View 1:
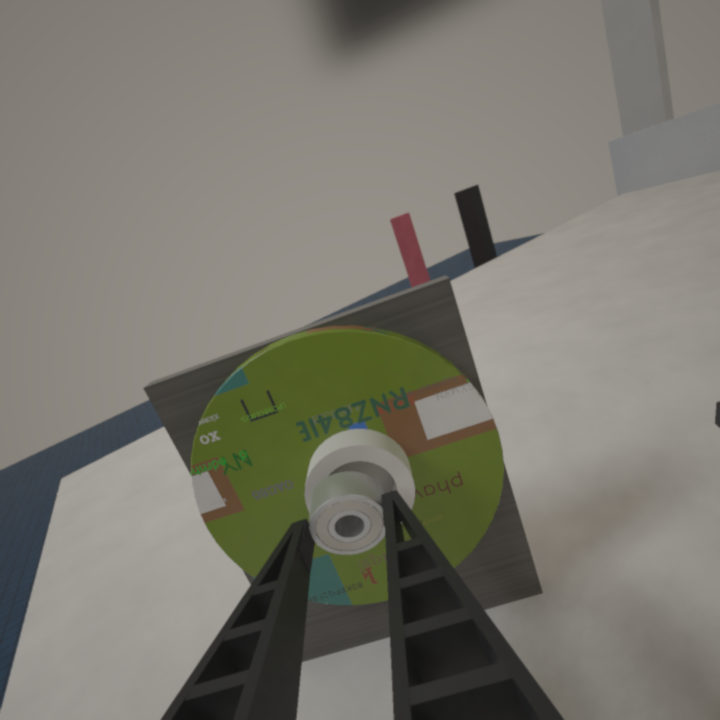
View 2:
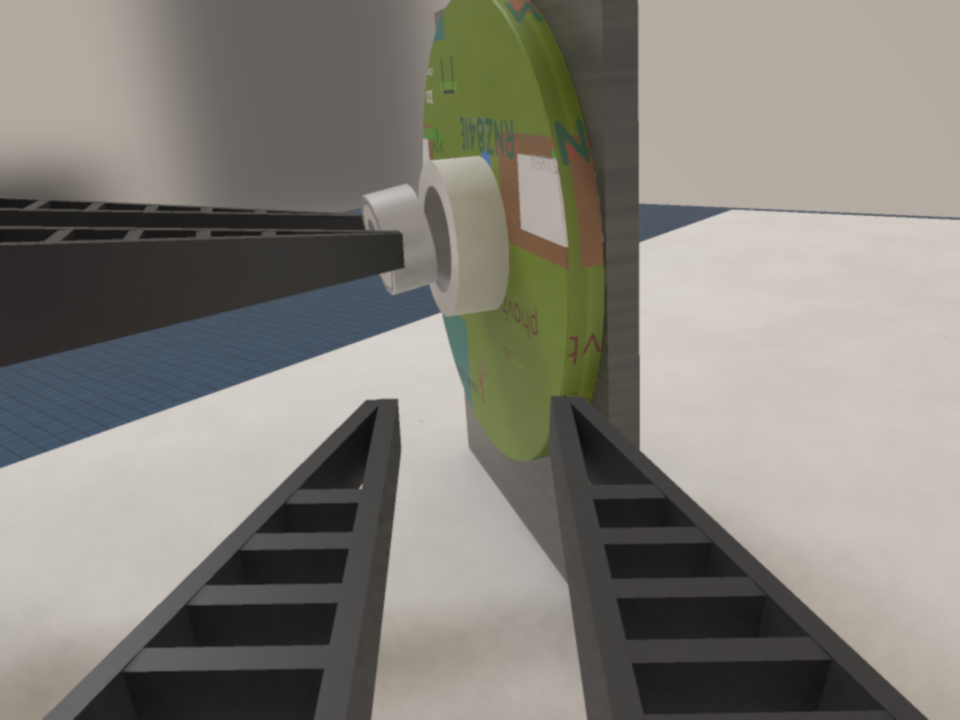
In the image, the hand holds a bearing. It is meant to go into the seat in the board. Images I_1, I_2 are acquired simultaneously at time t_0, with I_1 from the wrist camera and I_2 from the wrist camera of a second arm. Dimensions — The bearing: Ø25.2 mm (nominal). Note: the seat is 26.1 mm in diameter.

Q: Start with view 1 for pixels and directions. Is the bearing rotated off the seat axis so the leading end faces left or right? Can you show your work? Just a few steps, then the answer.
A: Leading end at (347, 501)
10 mm back along its center line: (349, 523)
If it were straight, that would be at (346, 520)
The difference has a component of 2.5 px right
At about 3.17 px/mm, that's 2.5 / 3.17 = 0.8 mm
Its rear end leans asin(0.8 / 10) = 5° that way, so its leading end points left
Answer: left
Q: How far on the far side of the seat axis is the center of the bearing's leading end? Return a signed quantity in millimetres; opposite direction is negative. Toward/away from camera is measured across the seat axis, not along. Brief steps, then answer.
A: View 1: leading end at (347, 501), seat at (359, 494)
View 2: leading end at (419, 234), seat at (437, 239)
Let g be the gap along the axis, d the offset away from view 1's camera, and s the offset to the right in view 1
s ≈ -4.3 mm
In view 1 it looks 2.0 mm out along the axis: 0.56 g + 0.83 d + 0.02 s = 2.0
In view 2 it looks 4.1 mm out along the axis: 0.97 g + 0.12 d - 0.2 s = 4.1
Solving: g = 3.3 mm, d = 0.3 mm
Answer: 0.3
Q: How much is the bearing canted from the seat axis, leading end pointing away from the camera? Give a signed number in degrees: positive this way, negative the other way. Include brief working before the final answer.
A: If it were straight, the bearing would be seen about 35° from end-on
It's seen about 43° from end-on
Its rear end leans 43 - 35 = 8° away from the camera, so its leading end points toward the camera
Answer: -8
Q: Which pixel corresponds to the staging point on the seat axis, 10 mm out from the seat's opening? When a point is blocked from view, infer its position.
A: (360, 513)
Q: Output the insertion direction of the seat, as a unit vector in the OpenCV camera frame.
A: [-0.01, -0.30, 0.96]
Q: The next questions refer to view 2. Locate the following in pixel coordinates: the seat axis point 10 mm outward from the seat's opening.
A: (397, 244)
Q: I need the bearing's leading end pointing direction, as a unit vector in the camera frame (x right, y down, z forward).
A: [0.92, -0.31, 0.23]
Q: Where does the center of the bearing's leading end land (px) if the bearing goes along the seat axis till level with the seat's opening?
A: (432, 232)
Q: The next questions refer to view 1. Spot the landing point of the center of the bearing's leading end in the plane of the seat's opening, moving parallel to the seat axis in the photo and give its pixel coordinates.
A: (347, 495)
